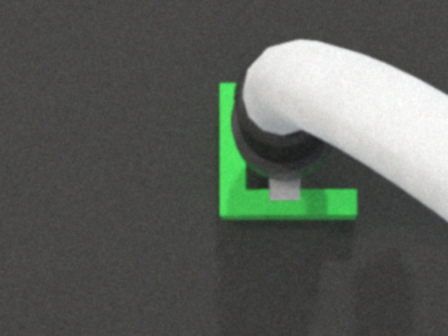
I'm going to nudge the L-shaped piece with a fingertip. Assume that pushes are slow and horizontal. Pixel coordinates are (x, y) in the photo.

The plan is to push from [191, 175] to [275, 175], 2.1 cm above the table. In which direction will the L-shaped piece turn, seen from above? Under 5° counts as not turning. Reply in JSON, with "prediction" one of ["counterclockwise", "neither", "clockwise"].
{"prediction": "neither"}

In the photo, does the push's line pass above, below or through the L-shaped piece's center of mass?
Through it

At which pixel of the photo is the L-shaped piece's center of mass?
[264, 176]

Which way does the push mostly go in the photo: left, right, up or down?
right
